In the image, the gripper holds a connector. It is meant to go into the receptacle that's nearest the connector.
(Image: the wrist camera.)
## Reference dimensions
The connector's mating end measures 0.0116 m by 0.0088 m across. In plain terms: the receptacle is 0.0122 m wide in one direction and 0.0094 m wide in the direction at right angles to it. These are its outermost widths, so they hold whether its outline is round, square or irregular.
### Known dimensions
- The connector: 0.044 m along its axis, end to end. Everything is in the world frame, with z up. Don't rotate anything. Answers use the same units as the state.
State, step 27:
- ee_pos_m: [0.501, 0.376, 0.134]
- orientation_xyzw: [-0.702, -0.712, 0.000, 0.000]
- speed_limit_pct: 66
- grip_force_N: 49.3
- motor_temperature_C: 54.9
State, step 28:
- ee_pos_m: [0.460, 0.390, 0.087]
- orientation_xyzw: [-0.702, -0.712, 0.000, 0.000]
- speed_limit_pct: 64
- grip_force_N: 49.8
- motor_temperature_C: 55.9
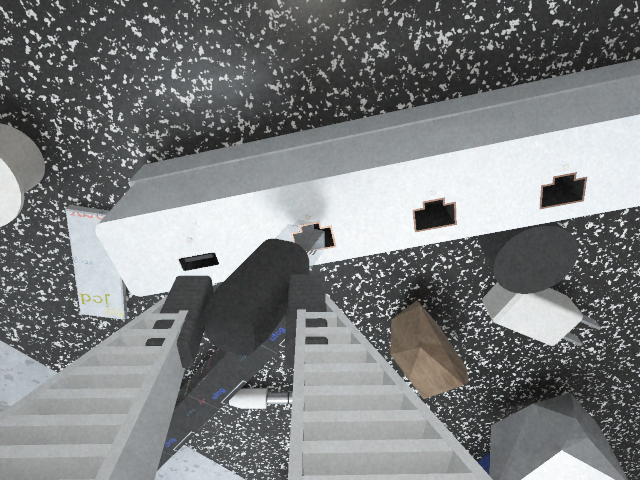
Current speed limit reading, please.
64%
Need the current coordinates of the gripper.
[0.460, 0.390, 0.087]
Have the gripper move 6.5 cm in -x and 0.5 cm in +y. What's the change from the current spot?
[-0.065, 0.005, 0.000]
